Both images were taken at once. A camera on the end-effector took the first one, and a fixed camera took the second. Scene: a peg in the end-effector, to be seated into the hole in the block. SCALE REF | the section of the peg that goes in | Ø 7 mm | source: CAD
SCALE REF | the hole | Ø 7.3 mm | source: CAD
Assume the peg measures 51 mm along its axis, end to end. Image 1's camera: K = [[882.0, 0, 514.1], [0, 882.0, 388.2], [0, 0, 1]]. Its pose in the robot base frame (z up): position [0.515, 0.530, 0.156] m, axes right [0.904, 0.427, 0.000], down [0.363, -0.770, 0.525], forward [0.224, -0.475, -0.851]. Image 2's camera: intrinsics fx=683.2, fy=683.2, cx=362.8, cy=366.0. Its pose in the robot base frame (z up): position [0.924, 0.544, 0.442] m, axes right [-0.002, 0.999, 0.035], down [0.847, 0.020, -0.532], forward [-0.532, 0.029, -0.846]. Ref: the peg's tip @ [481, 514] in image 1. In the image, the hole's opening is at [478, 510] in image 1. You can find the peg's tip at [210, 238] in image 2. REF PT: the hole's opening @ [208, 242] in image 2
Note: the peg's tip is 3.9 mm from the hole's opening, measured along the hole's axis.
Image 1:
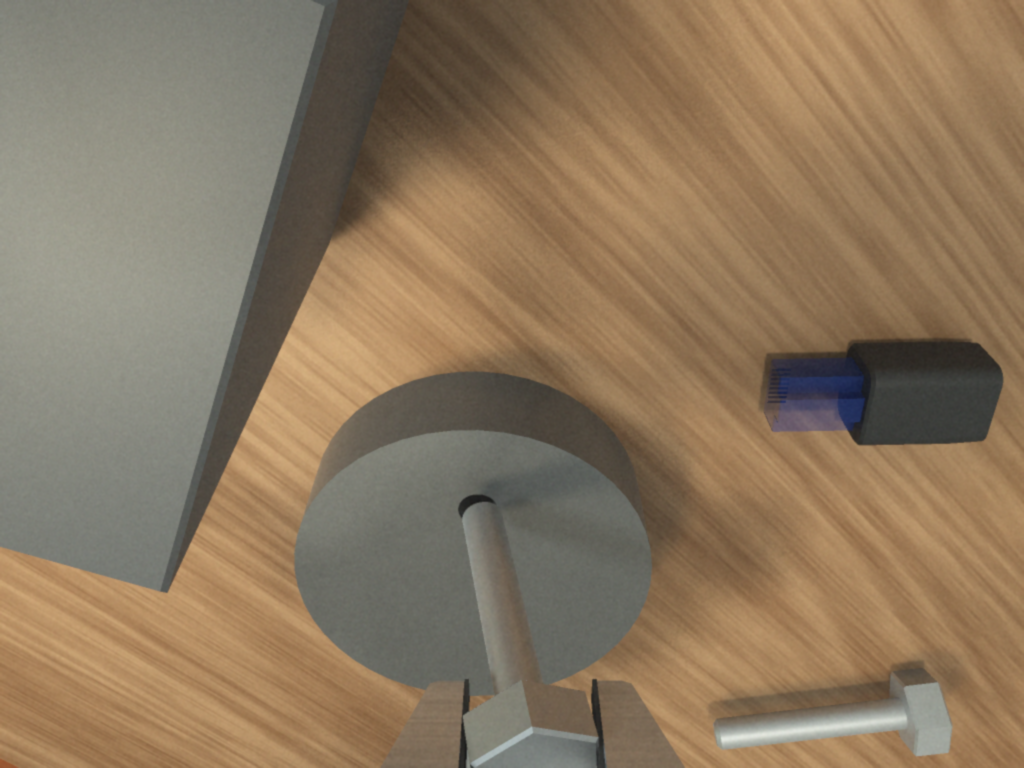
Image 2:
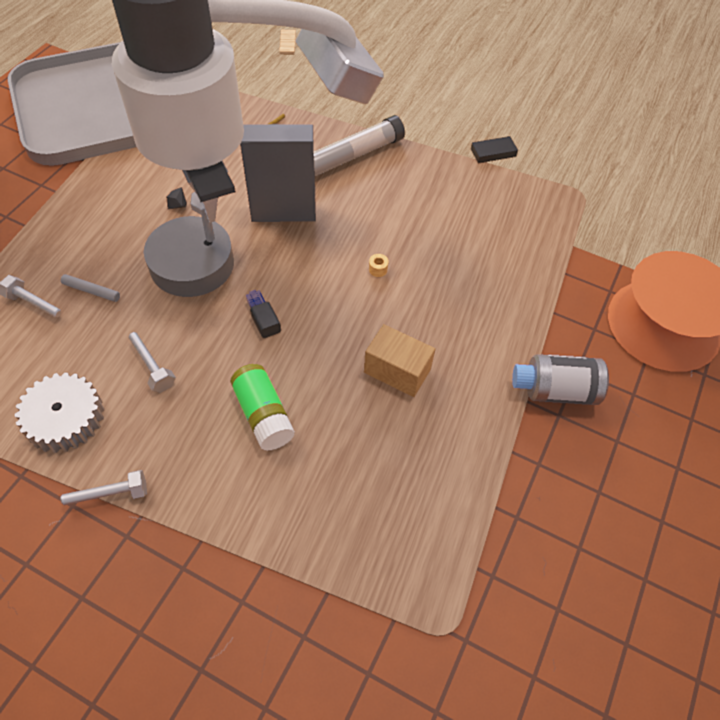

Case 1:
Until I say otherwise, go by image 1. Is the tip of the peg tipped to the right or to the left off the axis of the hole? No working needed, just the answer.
Left
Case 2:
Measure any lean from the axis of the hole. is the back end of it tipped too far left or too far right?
right
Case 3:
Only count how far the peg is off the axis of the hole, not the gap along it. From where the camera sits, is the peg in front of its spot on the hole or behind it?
in front
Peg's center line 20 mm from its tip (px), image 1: [499, 596]
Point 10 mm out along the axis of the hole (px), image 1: [476, 547]
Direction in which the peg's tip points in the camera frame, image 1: [-0.17, -0.53, 0.83]
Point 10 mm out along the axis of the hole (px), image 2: [206, 233]
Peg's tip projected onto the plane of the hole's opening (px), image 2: [211, 242]
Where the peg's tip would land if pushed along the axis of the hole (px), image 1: [482, 499]
